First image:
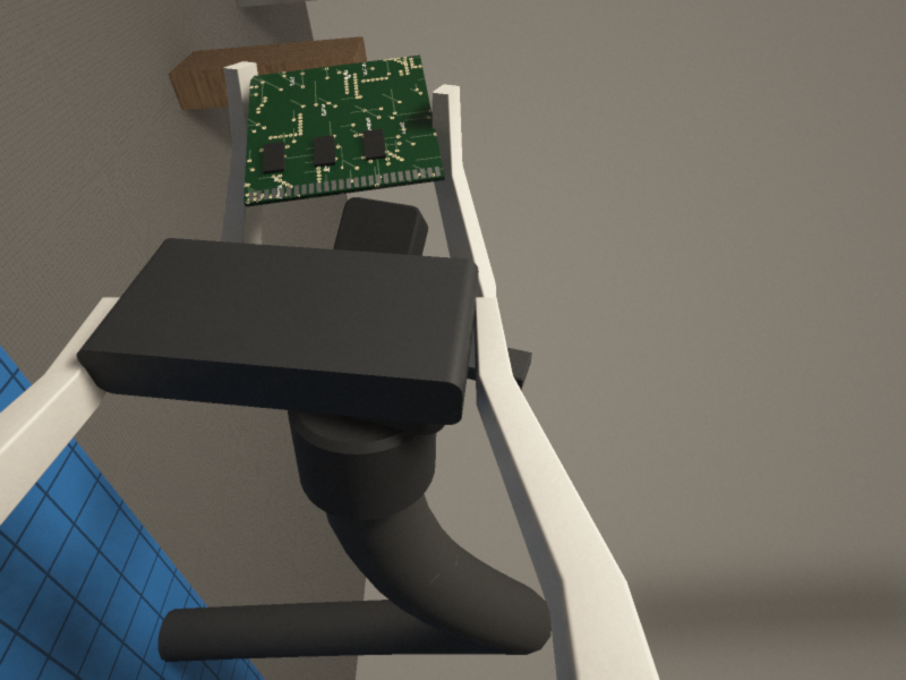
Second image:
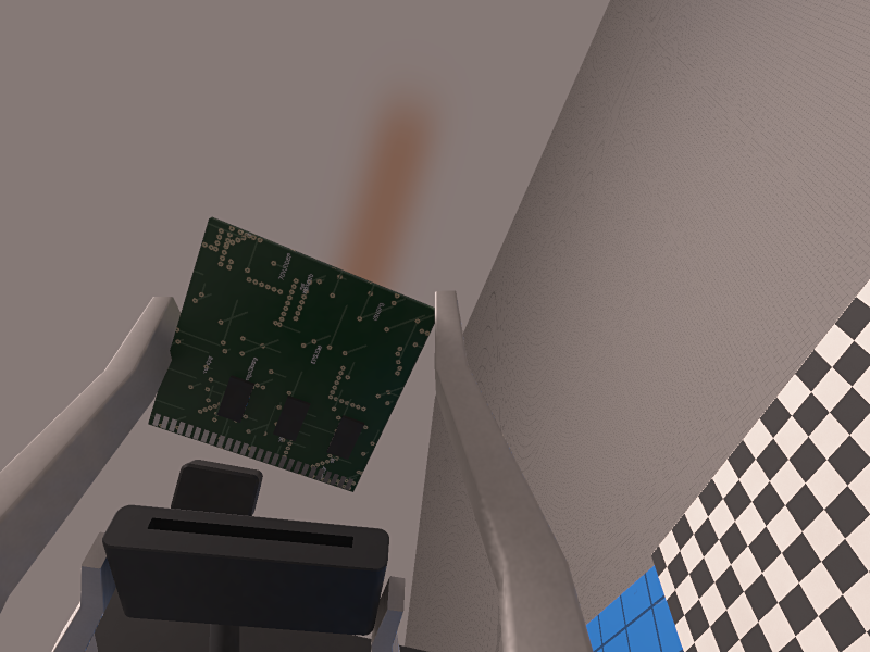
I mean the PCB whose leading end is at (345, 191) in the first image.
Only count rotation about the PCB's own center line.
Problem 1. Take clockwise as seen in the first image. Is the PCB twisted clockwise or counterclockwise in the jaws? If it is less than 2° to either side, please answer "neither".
clockwise

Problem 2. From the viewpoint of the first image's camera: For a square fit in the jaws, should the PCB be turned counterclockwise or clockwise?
counterclockwise

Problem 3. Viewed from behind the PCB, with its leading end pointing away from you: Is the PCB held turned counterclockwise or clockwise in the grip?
counterclockwise
